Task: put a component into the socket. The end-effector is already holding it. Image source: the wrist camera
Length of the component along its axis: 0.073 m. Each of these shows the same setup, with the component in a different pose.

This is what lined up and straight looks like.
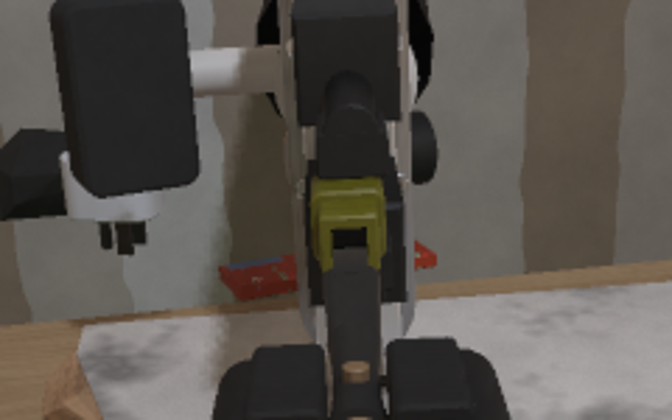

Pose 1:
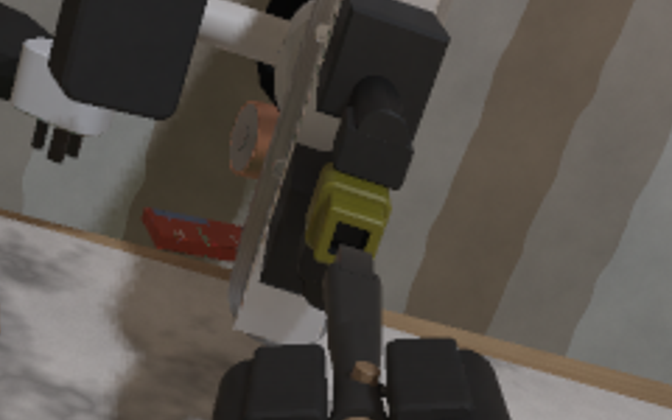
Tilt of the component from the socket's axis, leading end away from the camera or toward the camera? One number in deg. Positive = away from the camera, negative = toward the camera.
0
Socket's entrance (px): x=349, y=242
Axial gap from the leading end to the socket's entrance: 11 mm

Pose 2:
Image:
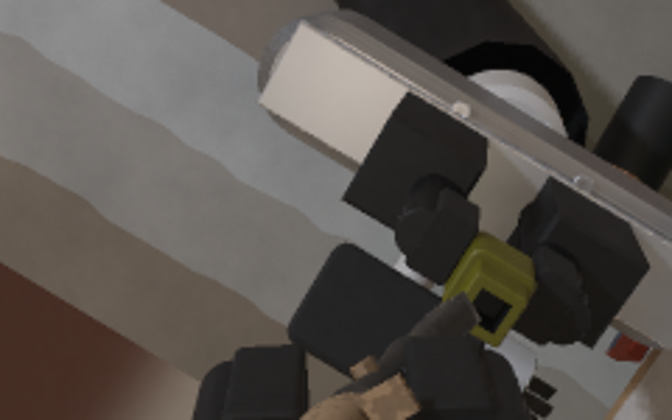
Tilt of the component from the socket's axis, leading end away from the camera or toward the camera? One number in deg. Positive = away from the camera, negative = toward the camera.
+5
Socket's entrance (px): x=487, y=311
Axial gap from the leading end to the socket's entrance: 8 mm

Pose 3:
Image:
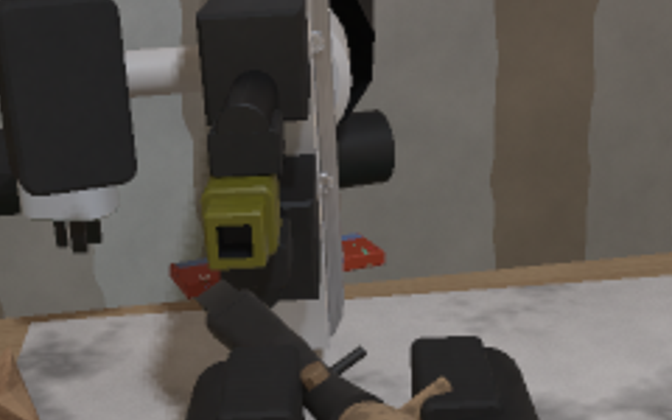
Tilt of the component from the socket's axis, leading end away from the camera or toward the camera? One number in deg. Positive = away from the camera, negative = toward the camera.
+12
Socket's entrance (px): x=234, y=242
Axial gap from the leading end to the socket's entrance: 15 mm

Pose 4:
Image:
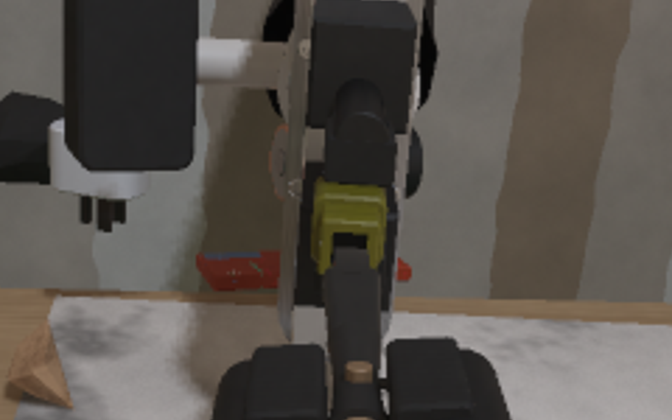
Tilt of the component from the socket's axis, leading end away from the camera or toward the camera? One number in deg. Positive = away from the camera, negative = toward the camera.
0
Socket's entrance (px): x=349, y=249
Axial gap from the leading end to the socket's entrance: 12 mm

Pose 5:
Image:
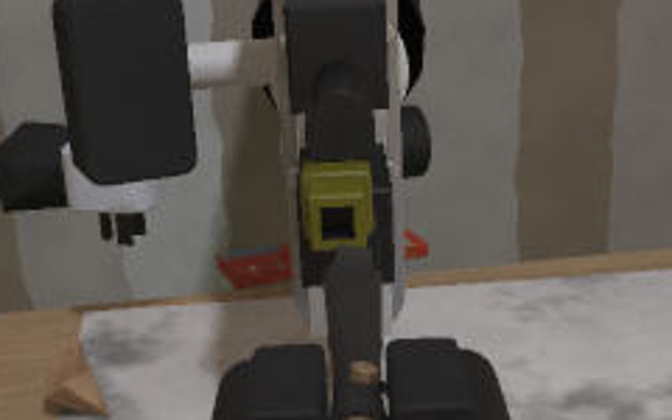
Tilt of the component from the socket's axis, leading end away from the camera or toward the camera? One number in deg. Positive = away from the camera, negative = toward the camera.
0
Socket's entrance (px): x=337, y=223
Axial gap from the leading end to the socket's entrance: 20 mm

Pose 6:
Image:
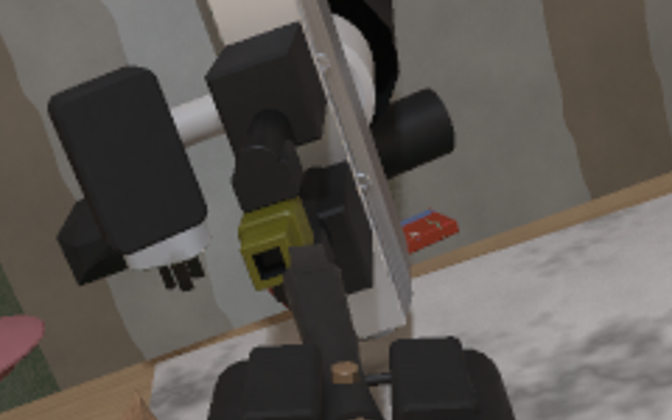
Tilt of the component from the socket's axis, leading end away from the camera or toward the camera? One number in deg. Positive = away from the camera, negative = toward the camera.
+2
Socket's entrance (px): x=270, y=263
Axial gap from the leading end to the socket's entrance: 43 mm

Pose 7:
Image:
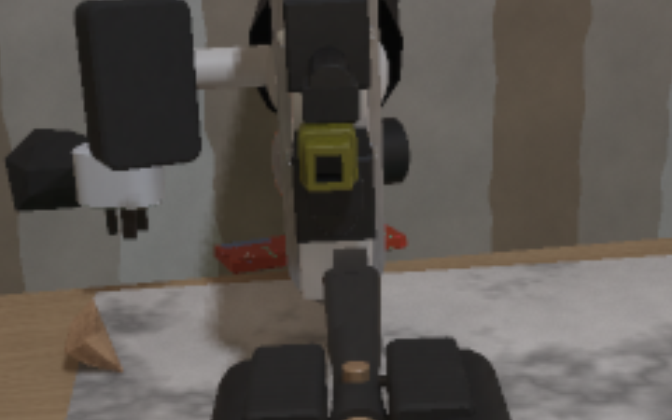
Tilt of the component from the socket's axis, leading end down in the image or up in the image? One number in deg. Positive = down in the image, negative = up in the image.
-2
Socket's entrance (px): x=328, y=168
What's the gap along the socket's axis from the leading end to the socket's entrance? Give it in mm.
Can't tell exactly when looking along the axis: roughly 50 to 74 mm. A side view would settle it.
